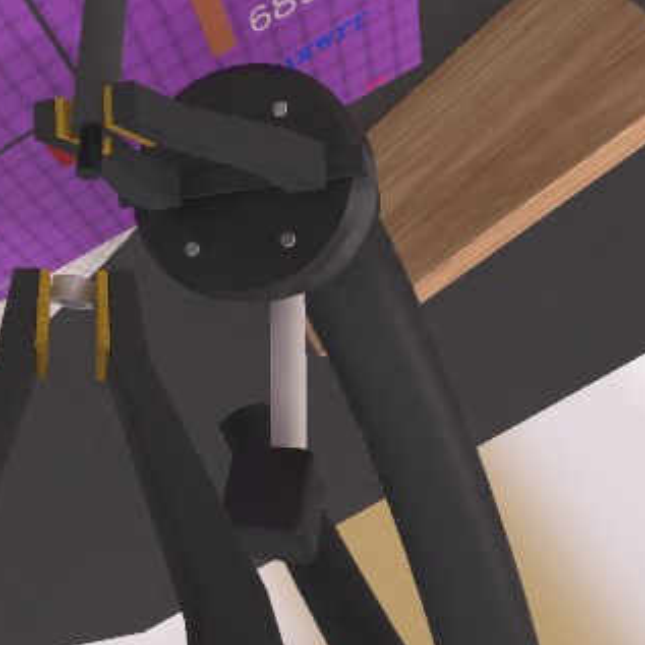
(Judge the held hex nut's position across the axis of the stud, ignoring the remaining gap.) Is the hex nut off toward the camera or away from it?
away
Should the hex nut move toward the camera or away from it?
toward
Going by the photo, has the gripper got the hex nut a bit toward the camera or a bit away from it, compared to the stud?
A bit away from the camera, 1.8 mm.
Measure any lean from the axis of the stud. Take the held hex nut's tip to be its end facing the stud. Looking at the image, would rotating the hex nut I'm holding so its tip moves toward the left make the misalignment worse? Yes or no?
No
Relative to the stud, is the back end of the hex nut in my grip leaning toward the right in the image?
No
